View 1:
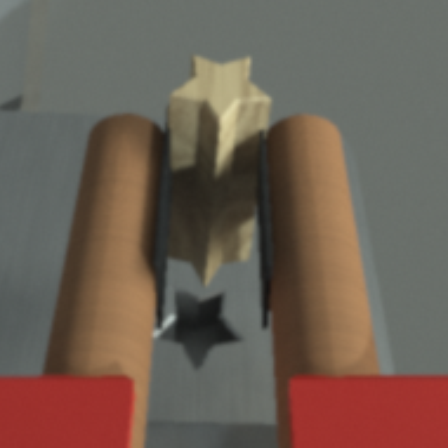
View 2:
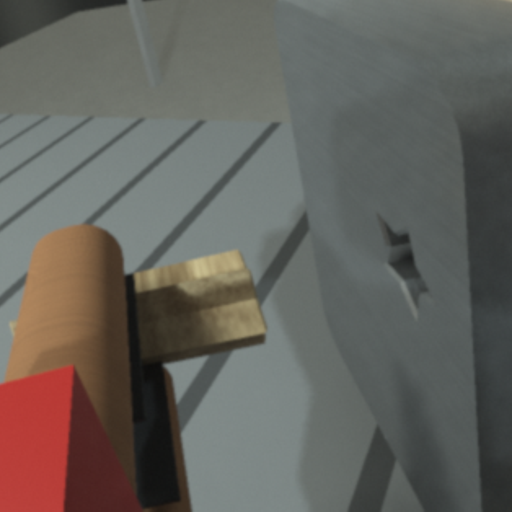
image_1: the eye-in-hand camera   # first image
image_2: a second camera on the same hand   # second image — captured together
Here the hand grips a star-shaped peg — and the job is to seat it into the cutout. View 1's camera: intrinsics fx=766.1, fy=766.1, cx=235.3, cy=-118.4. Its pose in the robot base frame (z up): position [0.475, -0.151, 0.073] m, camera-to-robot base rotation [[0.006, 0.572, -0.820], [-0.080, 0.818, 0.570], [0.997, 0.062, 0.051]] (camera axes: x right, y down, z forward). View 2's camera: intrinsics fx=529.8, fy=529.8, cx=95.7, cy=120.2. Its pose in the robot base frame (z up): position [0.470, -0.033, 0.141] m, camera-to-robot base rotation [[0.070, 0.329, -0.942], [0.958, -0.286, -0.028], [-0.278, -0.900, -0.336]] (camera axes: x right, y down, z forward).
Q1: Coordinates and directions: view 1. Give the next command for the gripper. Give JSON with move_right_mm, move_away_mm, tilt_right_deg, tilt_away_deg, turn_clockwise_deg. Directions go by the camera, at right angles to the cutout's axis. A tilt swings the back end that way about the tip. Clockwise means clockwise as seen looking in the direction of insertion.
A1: {"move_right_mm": -0.1, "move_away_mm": -0.1, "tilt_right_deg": 0, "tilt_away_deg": 0, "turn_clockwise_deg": 0}
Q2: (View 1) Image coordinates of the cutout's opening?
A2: [198, 323]
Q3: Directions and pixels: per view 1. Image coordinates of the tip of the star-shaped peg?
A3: [205, 246]
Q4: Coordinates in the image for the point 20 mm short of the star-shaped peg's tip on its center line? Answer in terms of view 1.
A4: [212, 170]
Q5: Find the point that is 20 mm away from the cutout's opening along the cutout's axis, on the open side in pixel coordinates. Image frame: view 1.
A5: [204, 258]
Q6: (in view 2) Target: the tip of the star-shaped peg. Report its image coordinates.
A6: [255, 296]
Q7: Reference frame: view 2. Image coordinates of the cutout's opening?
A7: [402, 264]
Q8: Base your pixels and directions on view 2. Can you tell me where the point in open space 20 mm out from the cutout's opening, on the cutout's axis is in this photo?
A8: [276, 292]
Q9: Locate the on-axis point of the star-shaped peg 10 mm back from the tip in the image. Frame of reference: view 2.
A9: [195, 309]
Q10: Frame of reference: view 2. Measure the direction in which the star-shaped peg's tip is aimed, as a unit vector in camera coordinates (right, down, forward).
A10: [0.96, -0.25, -0.12]
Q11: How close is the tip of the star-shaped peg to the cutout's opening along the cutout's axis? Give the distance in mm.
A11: 23 mm
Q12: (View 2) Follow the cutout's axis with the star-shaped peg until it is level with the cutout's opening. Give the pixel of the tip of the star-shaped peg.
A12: [402, 264]
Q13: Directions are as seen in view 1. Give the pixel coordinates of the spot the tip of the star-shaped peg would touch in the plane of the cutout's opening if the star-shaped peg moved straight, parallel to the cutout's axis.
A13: [198, 323]
